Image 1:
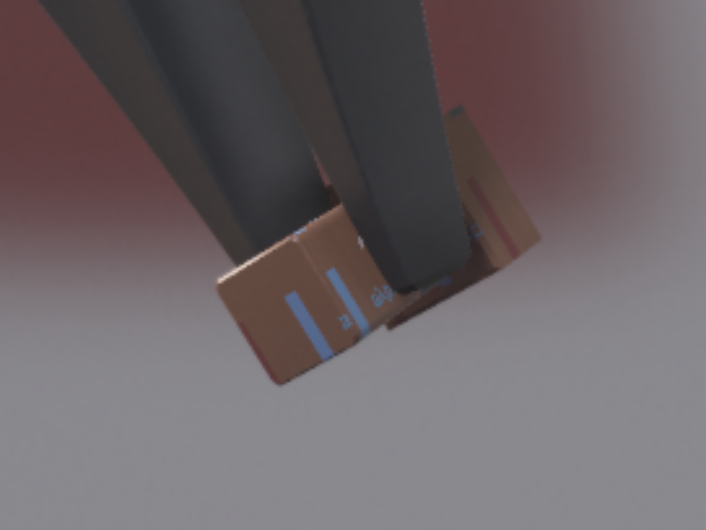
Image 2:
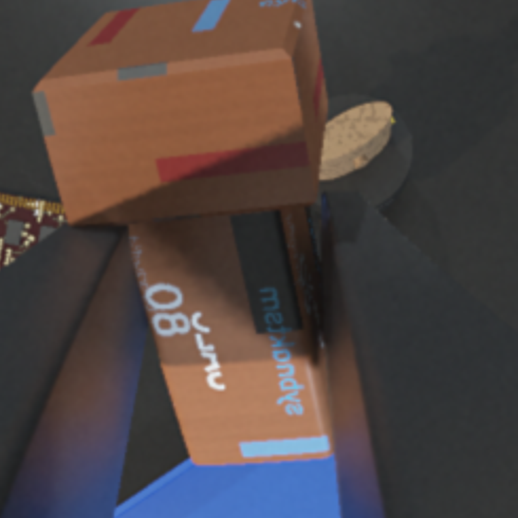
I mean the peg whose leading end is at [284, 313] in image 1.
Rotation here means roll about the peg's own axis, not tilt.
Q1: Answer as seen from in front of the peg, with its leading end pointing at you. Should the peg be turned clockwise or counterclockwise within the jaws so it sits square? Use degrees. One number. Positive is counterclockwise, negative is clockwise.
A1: -6
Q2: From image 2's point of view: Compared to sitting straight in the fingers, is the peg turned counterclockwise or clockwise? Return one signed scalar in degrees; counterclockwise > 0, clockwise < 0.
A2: -6
